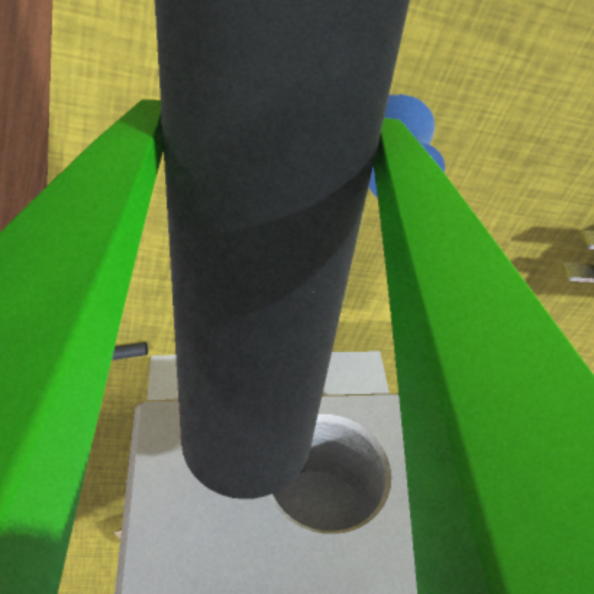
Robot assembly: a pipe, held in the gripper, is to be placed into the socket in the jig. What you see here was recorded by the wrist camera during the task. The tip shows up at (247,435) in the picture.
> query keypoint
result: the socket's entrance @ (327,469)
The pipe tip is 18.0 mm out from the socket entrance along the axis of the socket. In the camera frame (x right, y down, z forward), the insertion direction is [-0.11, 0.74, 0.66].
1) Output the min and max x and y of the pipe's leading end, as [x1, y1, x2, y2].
[181, 380, 310, 498]

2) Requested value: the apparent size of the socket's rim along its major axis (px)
119 px

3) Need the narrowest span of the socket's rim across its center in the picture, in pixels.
107 px

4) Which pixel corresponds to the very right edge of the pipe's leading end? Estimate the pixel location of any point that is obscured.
(310,445)

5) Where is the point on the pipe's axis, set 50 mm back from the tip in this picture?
(258,292)

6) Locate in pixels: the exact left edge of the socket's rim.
(269,461)

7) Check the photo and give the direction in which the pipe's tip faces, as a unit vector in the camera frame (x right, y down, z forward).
[-0.12, 0.70, 0.70]

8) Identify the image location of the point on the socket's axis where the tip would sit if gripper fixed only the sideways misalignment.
(336,429)

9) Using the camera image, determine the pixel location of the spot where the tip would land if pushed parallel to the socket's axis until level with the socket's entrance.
(244,476)

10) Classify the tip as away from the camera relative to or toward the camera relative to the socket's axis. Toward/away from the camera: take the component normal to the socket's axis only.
Toward

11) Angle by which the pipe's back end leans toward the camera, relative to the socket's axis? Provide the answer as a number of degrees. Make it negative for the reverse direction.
3.5

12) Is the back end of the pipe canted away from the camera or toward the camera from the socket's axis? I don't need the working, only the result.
Toward

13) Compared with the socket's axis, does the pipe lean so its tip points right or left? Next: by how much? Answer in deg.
Left, 0.8°

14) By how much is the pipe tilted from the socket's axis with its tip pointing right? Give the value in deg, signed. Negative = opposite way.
-0.8
